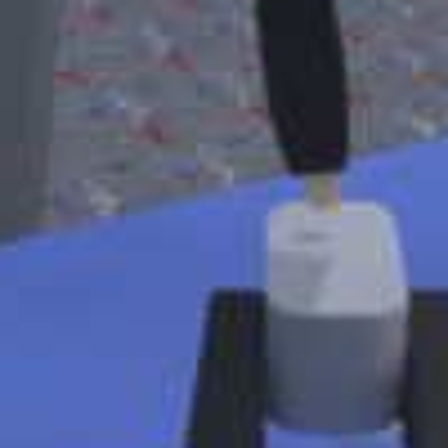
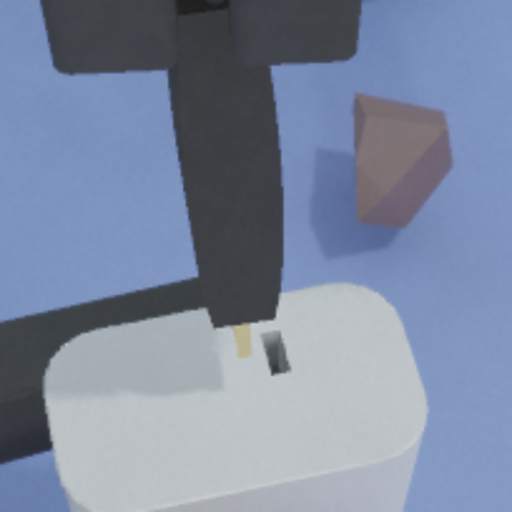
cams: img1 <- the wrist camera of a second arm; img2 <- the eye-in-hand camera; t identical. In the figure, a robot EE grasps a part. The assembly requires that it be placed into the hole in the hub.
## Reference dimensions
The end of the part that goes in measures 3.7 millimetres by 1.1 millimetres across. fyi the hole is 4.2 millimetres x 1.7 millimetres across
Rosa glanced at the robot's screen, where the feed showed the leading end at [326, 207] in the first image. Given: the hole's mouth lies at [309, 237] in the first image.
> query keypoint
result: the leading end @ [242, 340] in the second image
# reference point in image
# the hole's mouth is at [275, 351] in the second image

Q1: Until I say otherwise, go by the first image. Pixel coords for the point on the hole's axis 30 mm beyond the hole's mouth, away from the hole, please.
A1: [313, 16]
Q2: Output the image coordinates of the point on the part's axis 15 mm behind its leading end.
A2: [309, 98]
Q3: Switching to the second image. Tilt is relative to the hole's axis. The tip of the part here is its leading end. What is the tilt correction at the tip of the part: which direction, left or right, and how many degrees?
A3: Left, 3°
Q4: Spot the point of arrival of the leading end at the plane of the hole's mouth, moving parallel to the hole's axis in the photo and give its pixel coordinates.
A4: [242, 379]
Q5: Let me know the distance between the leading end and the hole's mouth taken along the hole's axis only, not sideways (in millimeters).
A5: 6
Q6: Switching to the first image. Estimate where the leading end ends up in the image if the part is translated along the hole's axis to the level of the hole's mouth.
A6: [324, 249]
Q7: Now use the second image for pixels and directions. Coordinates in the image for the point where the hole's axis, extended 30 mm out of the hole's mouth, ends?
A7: [281, 101]
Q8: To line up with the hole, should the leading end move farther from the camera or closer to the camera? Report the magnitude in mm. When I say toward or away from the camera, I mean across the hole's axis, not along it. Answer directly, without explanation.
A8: 3 mm farther
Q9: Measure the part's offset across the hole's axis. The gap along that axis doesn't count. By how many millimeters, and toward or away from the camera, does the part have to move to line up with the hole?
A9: 3 mm away from the camera.
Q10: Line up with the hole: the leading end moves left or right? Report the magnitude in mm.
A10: 3 mm right
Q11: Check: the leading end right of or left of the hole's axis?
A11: left
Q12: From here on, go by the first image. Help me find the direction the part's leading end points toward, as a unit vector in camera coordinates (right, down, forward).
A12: [0.16, 0.82, 0.54]
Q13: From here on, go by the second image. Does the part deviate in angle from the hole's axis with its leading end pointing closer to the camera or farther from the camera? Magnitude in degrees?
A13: 9° closer
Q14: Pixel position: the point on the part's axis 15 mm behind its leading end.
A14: [229, 199]
